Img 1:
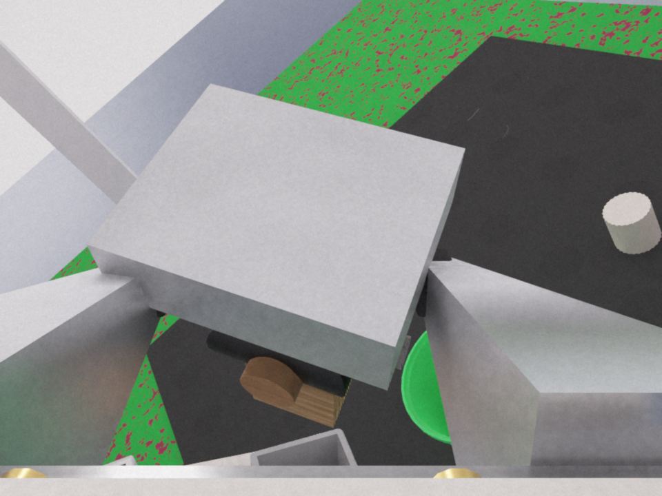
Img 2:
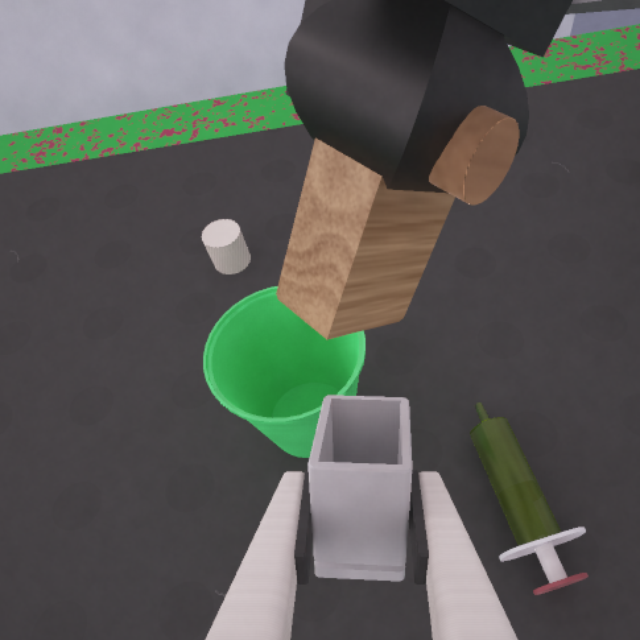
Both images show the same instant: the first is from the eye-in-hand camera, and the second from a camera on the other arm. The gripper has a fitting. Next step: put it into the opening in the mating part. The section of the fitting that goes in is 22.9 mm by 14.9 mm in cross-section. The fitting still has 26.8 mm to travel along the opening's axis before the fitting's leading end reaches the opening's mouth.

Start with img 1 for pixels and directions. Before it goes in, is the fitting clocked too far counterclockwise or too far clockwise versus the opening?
clockwise
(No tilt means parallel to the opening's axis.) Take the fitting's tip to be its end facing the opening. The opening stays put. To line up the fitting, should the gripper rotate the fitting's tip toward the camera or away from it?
Rotate the tip 19° toward the camera.
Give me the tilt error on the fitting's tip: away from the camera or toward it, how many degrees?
Away from the camera, 19°
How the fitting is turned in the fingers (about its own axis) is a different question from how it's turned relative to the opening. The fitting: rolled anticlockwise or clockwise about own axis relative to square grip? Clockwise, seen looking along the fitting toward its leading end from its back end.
Clockwise
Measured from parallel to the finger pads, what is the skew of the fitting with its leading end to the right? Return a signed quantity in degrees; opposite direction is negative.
0
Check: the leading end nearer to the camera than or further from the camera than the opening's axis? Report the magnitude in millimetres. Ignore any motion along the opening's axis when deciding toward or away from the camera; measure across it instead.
5 mm further
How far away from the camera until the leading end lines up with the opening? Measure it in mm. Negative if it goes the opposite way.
-5
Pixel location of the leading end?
[303, 390]
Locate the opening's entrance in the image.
[305, 467]
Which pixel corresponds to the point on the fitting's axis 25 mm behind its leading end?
[300, 347]
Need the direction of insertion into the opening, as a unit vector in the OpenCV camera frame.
[0.03, 0.83, 0.56]
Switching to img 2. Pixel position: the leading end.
[341, 311]
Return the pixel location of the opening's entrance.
[363, 428]
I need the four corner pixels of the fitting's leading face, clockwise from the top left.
[278, 299], [353, 288], [399, 321], [327, 339]
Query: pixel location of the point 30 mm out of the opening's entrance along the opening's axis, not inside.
[364, 300]
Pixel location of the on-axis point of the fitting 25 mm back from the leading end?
[384, 187]
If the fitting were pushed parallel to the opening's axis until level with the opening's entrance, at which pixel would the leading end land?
[343, 422]
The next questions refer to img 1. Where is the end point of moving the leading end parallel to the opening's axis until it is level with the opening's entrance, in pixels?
[308, 452]
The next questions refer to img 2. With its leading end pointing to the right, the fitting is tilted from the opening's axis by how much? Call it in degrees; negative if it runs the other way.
-18
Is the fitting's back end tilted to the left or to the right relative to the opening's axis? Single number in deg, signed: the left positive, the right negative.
-18
